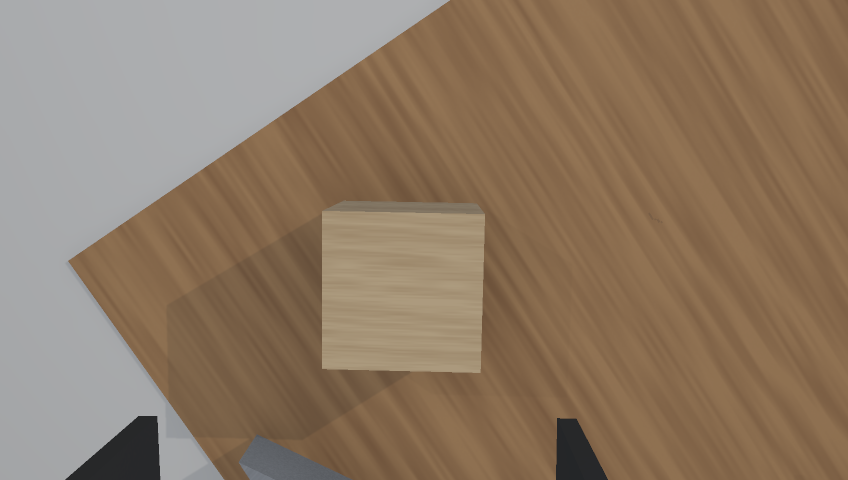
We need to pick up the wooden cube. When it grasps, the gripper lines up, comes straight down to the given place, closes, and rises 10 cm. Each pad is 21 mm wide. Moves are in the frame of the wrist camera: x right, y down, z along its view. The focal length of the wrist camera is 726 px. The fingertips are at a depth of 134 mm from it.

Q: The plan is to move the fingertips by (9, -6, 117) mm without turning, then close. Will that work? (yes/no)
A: yes

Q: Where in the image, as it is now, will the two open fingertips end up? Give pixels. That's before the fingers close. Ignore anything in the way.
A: (307, 347) and (519, 347)

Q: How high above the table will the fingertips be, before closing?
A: 32 mm

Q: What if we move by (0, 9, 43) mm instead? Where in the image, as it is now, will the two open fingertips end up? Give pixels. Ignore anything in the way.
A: (224, 452) and (523, 454)

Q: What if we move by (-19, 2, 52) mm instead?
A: (157, 413) and (442, 415)

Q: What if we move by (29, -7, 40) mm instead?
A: (343, 390) and (649, 391)

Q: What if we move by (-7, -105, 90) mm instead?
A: (241, 38) and (478, 36)

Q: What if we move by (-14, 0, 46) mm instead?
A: (170, 412) and (464, 413)
